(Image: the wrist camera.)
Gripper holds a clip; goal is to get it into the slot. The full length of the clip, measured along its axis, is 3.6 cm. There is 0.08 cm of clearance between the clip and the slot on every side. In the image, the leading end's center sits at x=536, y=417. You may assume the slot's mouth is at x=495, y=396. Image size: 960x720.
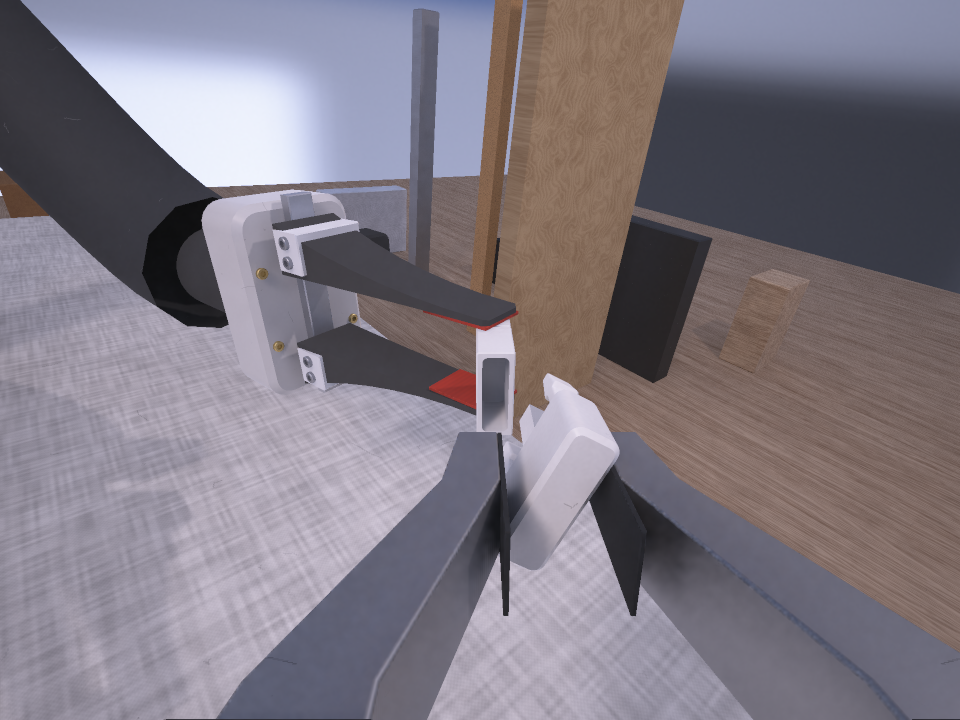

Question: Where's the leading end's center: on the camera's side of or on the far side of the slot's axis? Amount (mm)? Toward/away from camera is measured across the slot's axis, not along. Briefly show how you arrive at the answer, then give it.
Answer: Leading end at x=536, y=417, slot at x=495, y=396
Gap along the axis ≈ 28.3 mm
Pushed straight in, it lands at x=524, y=361
Its miss has a component of 30.6 px towards the camera
Scale that way ≈ 2.93 px/mm
Offset = 30.6 / 2.93 = 10.4 mm
=> 10.4 mm to the camera's side

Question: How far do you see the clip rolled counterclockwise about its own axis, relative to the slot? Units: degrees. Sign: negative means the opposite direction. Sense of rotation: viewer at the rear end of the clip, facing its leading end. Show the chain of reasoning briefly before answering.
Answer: Across its leading end, its midline runs from x=524, y=411 to x=547, y=423
Matched to the slot, that would run from x=522, y=417 to x=549, y=417
So it's rolled about 27° clockwise
=> -27

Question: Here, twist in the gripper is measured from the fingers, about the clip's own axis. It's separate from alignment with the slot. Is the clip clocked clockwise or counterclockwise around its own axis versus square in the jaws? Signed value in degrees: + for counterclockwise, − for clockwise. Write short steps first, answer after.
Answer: Across its leading end, its midline runs from x=524, y=411 to x=547, y=423
Square in the fingers, that would run from x=522, y=417 to x=549, y=417
So it's rolled about 28° clockwise
=> -28

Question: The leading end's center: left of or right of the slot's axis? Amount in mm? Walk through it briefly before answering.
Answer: Leading end at x=536, y=417, slot at x=495, y=396
Gap along the axis ≈ 28.3 mm
Pushed straight in, it lands at x=524, y=361
Its miss has a component of 33.8 px right
Scale that way ≈ 3.4 px/mm
Offset = 33.8 / 3.4 = 9.9 mm
=> 9.9 mm right

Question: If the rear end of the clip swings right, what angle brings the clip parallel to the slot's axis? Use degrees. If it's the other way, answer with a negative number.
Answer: 0

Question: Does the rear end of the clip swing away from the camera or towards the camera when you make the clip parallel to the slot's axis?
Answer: Away

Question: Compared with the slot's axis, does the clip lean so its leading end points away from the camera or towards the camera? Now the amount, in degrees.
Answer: 11° away

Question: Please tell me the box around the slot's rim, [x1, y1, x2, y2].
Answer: [482, 357, 509, 431]

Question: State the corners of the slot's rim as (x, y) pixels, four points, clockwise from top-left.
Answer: x=482, y=358, x=509, y=357, x=507, y=431, x=482, y=431

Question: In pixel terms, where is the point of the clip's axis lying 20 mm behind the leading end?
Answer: x=545, y=458

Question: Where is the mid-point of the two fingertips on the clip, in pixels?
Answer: x=545, y=465

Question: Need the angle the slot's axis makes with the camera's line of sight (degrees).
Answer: 32

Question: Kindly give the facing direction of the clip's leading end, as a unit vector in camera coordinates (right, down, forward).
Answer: [0.02, -0.30, 0.96]

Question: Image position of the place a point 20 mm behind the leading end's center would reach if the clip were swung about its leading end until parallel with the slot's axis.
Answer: x=547, y=474
